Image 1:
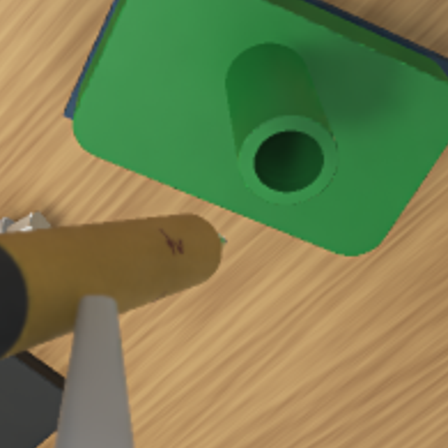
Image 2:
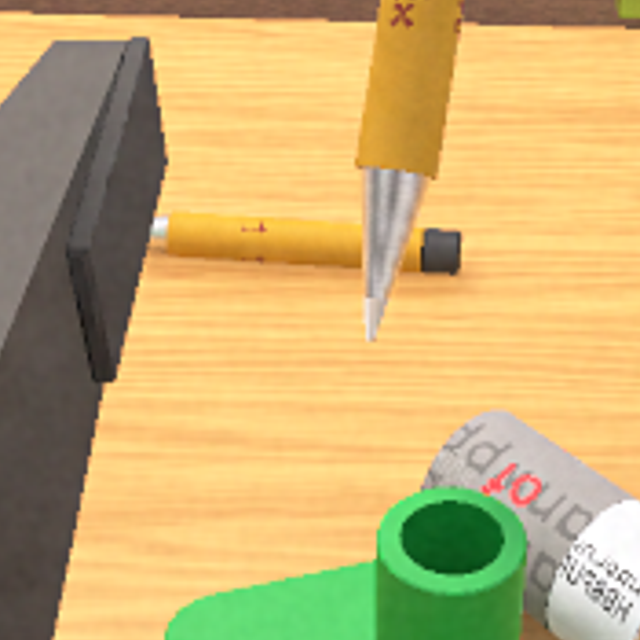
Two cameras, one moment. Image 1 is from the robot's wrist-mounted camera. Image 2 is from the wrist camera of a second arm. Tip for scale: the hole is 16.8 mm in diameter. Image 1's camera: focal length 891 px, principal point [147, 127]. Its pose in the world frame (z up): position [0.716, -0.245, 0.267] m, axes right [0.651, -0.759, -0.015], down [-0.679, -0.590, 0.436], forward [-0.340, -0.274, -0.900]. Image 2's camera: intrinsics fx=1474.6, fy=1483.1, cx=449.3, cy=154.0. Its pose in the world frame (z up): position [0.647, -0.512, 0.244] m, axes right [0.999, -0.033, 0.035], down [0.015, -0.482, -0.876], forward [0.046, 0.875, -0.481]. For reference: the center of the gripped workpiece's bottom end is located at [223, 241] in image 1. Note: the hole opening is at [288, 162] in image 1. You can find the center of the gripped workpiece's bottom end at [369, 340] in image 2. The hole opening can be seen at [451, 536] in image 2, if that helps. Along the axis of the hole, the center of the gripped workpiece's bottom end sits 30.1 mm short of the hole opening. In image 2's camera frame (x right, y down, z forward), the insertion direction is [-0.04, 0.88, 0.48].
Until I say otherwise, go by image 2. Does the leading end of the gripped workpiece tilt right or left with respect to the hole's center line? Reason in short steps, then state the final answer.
Leading end at [369, 340]
50 mm back along its center line: [418, 27]
If it were straight, that would be at [372, 48]
The difference has a component of 41.6 px right
At about 6.66 px/mm, that's 41.6 / 6.66 = 6.2 mm
Its rear end leans asin(6.2 / 50) = 7° that way, so its leading end points left
=> left

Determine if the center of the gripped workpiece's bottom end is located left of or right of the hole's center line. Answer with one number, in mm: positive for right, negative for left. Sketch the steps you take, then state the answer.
Leading end at [369, 340], hole at [451, 536]
Gap along the axis ≈ 30.1 mm
Pushed straight in, it lands at [368, 488]
Its miss has a component of 85.2 px left
Scale that way ≈ 6.12 px/mm
Offset = 85.2 / 6.12 = 13.9 mm
=> -13.9

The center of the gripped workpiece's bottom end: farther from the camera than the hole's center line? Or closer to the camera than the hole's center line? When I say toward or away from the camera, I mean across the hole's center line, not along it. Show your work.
Image 2: leading end at [369, 340], hole at [451, 536]
Image 1: leading end at [223, 241], hole at [288, 162]
Let g be the gap along the axis, d the offset away from image 2's camera, and s the offset to the right in image 2
s ≈ -13.9 mm
In image 2 it looks 29.0 mm out along the axis: 0.73 g + 0.68 d + 0.03 s = 29.0
In image 1 it looks 12.7 mm out along the axis: 0.49 g - 0.75 d - 0.44 s = 12.7
Solving: g = 30.1 mm, d = 10.9 mm
=> farther

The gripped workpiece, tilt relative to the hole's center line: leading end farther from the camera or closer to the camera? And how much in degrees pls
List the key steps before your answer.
If it were straight, the gripped workpiece would be seen about 54° from end-on
It's seen about 88° from end-on
Its rear end leans 88 - 54 = 34° farther from the camera, so its leading end points closer to the camera
=> closer, 34°
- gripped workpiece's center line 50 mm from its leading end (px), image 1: [143, 260]
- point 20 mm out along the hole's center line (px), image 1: [300, 204]
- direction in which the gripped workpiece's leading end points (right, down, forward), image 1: [0.34, 0.06, 0.94]
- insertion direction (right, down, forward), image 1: [0.01, -0.44, 0.90]
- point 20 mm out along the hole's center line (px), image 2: [456, 438]
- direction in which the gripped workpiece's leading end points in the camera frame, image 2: [-0.15, 0.98, -0.09]
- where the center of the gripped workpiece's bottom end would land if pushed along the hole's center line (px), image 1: [216, 172]

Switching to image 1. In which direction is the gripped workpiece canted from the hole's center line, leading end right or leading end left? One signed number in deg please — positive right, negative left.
13
